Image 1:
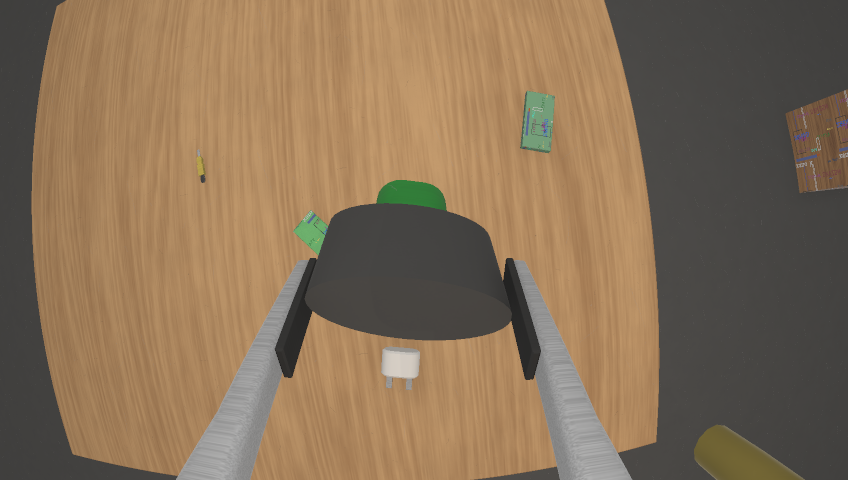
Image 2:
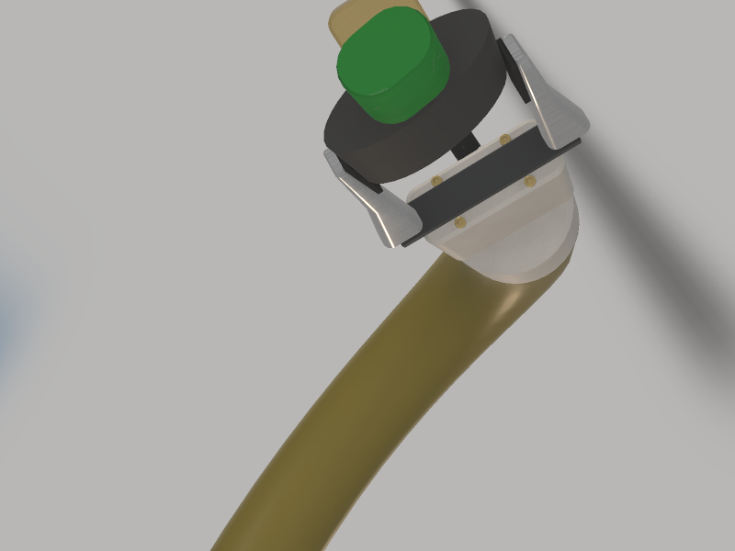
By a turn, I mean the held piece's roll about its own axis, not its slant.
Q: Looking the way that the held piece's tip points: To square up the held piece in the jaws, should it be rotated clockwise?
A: no
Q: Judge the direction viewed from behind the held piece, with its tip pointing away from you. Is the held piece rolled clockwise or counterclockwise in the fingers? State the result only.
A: clockwise
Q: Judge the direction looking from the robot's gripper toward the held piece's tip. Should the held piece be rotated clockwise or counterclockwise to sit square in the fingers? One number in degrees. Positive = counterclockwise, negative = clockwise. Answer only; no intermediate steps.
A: 8
